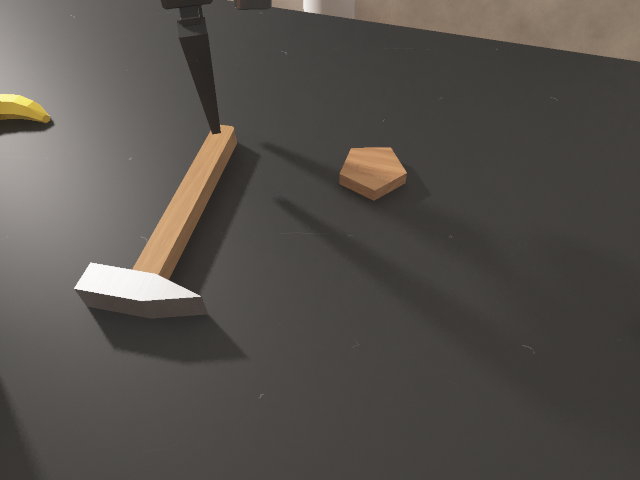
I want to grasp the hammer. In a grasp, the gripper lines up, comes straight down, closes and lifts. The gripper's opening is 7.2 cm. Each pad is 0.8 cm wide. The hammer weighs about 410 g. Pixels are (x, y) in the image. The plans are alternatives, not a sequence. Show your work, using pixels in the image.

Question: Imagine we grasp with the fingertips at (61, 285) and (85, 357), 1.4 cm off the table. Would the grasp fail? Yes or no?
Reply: Way in: clear.
Between the pads: nothing. They close 0.5 cm to the side of it.
Answer: Yes

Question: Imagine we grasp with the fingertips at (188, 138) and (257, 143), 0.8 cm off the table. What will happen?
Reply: Way in: clear.
The fingers overlap it by 1.0 cm from their tips.
Width at the pads: 2.2 cm
Once gripped, the pads press on it head-on.
Weight: about 410 g
Center of mass: (141, 280), 17.9 cm horizontally from the middle of where it's gripped
That's more twist than the pads can resist.
Answer: It swings in the fingers, since they grip too far from its center of mass.
